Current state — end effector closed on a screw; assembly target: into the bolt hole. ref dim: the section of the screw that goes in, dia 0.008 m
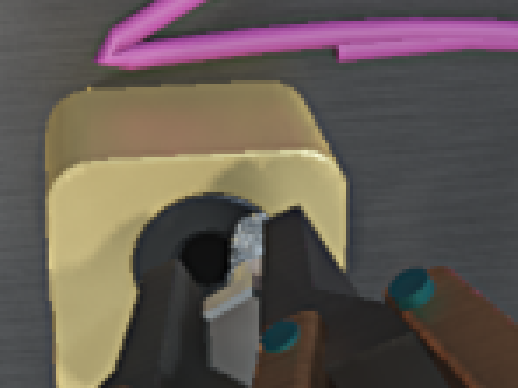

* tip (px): [259, 237]
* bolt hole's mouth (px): [209, 265]
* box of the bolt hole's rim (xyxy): [180, 239, 239, 291]
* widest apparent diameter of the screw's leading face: 50 px
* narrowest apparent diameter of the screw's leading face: 46 px
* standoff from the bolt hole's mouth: 0.0029 m
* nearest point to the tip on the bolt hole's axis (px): [212, 275]
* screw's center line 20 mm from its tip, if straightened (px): [283, 309]
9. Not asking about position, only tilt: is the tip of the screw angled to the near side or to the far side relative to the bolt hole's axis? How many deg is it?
10° to the far side
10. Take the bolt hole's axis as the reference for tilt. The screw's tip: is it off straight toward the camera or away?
Away, by 10°.
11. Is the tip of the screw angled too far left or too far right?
Too far right
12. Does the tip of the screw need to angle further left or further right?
Further left
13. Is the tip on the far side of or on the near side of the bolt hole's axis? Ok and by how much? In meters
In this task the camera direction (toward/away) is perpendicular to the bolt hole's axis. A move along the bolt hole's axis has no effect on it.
0.0041 m to the near side
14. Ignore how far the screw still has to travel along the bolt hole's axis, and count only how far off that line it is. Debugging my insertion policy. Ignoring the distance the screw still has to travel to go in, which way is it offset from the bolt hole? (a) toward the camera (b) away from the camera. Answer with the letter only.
a
